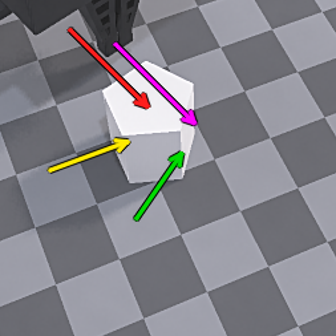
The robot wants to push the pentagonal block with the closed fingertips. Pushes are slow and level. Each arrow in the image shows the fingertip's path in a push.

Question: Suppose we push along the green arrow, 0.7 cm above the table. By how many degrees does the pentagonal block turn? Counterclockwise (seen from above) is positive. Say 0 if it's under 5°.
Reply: 35
